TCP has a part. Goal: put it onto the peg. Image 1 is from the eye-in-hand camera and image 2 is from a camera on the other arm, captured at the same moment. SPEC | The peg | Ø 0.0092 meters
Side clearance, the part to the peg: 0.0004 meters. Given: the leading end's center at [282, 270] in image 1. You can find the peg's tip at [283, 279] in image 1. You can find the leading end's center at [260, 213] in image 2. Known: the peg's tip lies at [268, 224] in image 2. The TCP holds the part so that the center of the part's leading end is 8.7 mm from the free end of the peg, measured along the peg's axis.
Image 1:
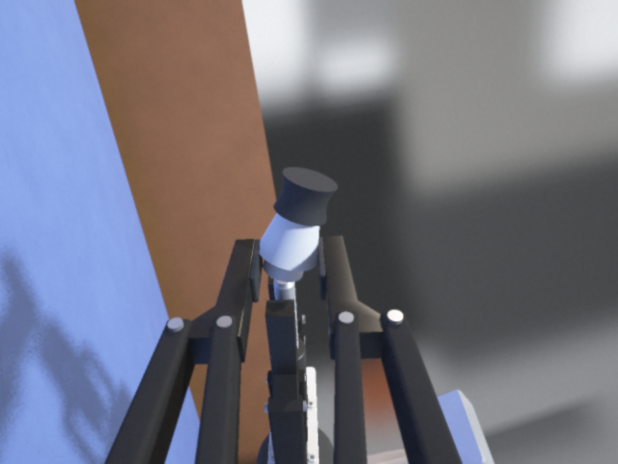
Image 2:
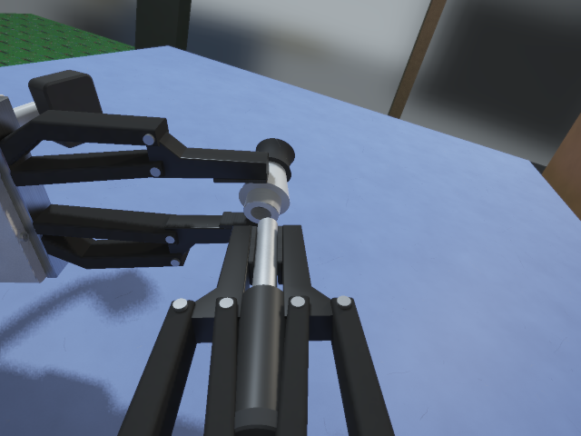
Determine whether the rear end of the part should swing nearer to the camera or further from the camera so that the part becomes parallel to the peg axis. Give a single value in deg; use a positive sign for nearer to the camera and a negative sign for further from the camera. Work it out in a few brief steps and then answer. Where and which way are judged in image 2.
Leading end at [260, 213]
30 mm back along its center line: [271, 169]
If it were straight, that would be at [263, 183]
The difference has a component of 16.1 px nearer to the camera
At about 1.69 px/mm, that's 16.1 / 1.69 = 9.5 mm
Its rear end leans asin(9.5 / 30) = 18° that way, so its leading end points further from the camera
So: -18
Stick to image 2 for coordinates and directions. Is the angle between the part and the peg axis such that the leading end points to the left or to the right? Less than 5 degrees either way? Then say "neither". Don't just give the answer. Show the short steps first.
Leading end at [260, 213]
30 mm back along its center line: [271, 169]
If it were straight, that would be at [263, 183]
The difference has a component of 7.2 px to the right
At about 1.89 px/mm, that's 7.2 / 1.89 = 3.8 mm
Its rear end leans asin(3.8 / 30) = 7° that way, so its leading end points to the left
So: Left
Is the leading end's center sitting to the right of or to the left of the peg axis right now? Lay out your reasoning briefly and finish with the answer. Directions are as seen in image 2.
Leading end at [260, 213], peg at [268, 224]
Gap along the axis ≈ 8.7 mm
Pushed straight on, it lands at [260, 224]
Its miss has a component of 7.9 px to the left
Scale that way ≈ 2.2 px/mm
Offset = 7.9 / 2.2 = 3.6 mm
So: Left
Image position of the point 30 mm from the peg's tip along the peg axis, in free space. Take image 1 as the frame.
[279, 224]
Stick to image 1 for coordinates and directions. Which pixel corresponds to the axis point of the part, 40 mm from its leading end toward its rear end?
[308, 184]
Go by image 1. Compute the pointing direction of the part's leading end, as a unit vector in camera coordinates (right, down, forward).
[-0.28, 0.86, 0.44]
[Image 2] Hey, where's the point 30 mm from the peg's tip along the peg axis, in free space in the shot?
[269, 191]
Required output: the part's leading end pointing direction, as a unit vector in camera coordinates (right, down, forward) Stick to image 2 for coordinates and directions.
[-0.14, 0.77, -0.62]
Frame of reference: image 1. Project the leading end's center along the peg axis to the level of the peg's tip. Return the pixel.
[283, 285]
